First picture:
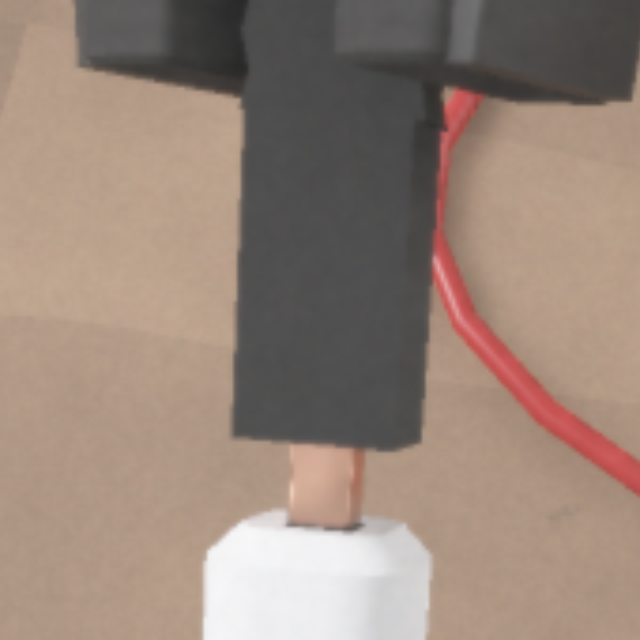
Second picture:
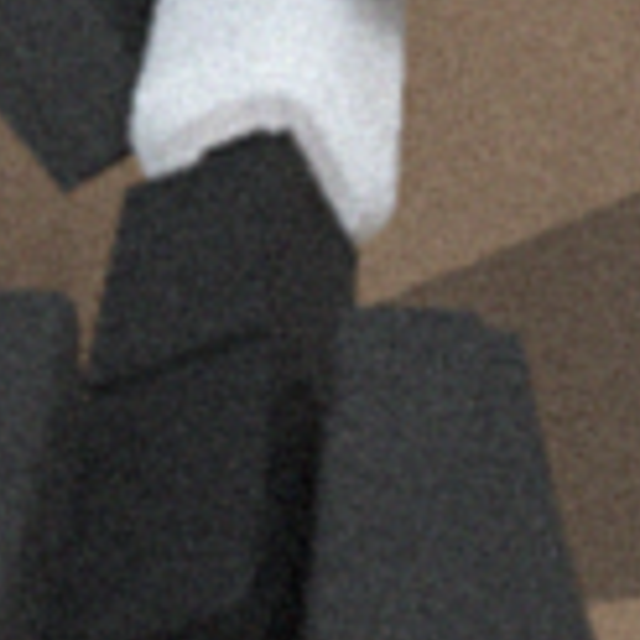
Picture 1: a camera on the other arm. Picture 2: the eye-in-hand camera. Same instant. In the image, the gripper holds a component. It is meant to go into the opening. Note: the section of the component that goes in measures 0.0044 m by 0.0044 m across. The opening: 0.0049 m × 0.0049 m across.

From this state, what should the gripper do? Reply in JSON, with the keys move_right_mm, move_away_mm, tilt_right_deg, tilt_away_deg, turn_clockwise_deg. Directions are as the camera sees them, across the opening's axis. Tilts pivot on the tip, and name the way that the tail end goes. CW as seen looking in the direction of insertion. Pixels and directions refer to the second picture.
{"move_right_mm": 0.0, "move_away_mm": 0.0, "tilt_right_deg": 0, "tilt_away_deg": 0, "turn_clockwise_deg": 0}
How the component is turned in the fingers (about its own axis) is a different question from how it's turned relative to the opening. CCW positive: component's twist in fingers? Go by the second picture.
+26°
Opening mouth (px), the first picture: (325, 525)
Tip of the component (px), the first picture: (325, 523)
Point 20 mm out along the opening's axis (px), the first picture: (340, 226)
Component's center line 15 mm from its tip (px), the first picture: (336, 301)
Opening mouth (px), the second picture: (249, 170)
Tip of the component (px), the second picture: (249, 171)
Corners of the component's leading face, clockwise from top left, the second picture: (203, 155), (265, 131), (296, 186), (234, 209)
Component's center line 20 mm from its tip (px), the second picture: (223, 355)
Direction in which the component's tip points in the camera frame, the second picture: [0.01, -0.62, 0.78]
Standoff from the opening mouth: 0 mm
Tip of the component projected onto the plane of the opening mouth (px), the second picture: (250, 170)
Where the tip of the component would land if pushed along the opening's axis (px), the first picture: (324, 525)
